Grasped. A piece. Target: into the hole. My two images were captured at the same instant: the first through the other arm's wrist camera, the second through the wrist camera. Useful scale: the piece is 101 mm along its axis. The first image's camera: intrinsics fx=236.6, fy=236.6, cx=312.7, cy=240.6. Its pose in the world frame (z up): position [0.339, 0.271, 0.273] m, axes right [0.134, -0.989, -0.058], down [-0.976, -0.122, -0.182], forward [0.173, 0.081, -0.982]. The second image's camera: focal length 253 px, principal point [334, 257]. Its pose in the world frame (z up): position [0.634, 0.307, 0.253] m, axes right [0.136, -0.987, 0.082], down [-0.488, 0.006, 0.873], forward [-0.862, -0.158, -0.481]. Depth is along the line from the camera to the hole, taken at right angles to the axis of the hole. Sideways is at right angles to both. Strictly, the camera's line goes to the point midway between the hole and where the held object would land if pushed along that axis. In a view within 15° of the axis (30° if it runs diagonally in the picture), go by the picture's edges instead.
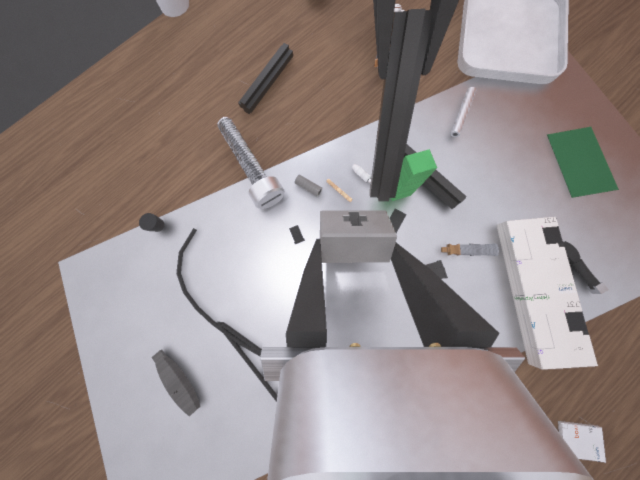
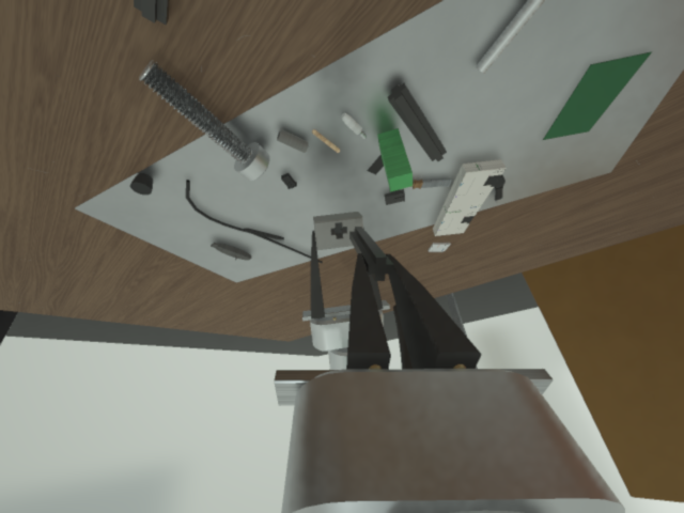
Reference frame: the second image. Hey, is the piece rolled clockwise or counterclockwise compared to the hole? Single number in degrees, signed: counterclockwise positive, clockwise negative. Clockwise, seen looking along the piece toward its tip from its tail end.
-6
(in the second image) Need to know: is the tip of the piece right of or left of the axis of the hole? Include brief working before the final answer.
Tip at [357, 234], hole at [339, 230]
Gap along the axis ≈ 21.4 mm
Pushed straight in, it lands at [354, 229]
Its miss has a component of 13.6 px right
Scale that way ≈ 0.86 px/mm
Offset = 13.6 / 0.86 = 15.8 mm
Final answer: right
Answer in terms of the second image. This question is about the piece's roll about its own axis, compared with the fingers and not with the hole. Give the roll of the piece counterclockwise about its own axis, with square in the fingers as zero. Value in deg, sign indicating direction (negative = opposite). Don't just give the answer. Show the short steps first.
Across its tip, its midline runs from [349, 234] to [366, 234]
Square in the fingers, that would run from [349, 234] to [366, 234]
So it's rolled about 0°
Final answer: 0
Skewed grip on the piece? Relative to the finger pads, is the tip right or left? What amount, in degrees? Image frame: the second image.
left, 4 deg
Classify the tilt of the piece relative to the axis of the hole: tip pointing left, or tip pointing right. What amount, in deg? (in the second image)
0 deg
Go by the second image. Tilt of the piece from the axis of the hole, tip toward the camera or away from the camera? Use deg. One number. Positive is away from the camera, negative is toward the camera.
3
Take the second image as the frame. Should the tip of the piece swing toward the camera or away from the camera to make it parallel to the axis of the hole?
toward
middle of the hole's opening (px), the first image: [355, 218]
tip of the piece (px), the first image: [382, 195]
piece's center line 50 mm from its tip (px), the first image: [394, 123]
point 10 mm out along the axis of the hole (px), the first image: [356, 208]
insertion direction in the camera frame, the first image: [0.00, 0.76, 0.65]
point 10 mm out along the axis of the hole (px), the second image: [340, 233]
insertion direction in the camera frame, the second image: [-0.11, -0.37, 0.92]
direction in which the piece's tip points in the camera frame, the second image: [-0.08, -0.33, 0.94]
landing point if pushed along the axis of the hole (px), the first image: [377, 218]
